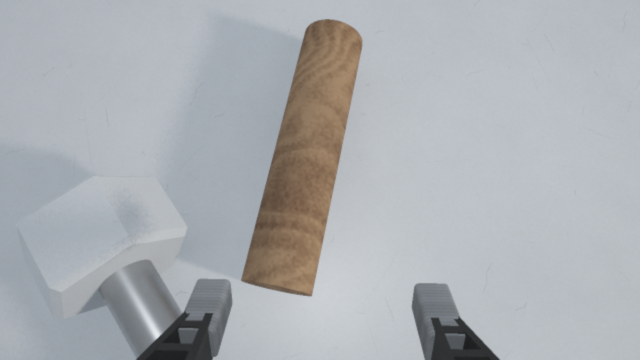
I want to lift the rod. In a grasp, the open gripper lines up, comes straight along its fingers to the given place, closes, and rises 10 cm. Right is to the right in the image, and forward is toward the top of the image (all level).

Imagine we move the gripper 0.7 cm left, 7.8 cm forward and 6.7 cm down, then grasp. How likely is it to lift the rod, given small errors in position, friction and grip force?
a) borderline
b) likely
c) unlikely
a
